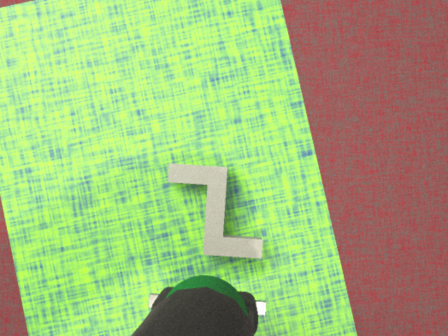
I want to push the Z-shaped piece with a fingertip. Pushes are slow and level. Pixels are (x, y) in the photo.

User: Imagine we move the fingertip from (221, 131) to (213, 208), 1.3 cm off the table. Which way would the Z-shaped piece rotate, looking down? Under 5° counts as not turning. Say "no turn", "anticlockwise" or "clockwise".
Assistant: no turn
